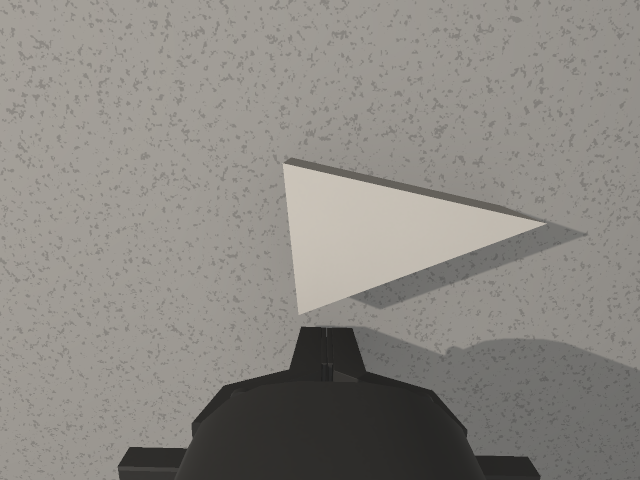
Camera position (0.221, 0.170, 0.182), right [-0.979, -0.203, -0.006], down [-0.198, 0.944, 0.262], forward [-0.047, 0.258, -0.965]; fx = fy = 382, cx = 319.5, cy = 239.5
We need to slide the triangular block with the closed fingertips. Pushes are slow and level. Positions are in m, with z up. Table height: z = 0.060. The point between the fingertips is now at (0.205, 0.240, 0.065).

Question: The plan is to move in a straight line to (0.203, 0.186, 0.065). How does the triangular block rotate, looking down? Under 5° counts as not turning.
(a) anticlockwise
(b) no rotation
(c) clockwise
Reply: c
